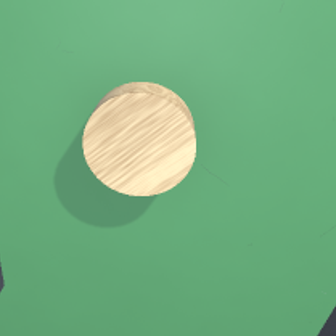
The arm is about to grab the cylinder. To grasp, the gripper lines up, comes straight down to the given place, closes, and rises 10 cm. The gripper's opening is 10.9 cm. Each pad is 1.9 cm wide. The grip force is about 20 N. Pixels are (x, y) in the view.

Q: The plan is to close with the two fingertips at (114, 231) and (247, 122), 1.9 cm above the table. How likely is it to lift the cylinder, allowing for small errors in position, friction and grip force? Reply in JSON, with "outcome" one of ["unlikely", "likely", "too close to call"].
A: {"outcome": "too close to call"}
